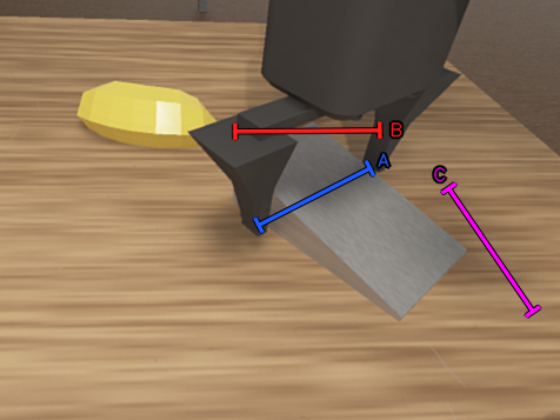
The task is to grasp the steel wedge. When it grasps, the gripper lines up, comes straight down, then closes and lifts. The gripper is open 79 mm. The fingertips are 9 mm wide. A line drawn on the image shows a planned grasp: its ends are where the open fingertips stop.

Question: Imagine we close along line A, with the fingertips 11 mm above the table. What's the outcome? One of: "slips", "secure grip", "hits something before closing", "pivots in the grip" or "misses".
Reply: secure grip
